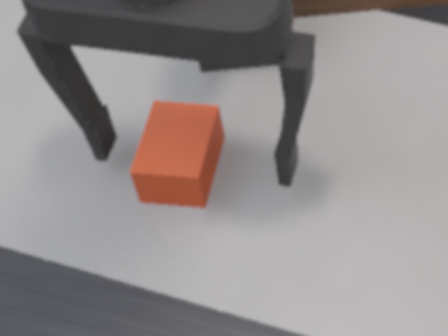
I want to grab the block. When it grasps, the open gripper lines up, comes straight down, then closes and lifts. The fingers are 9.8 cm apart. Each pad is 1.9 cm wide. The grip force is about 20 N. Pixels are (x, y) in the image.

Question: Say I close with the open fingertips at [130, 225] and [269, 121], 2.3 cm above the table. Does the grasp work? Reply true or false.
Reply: false
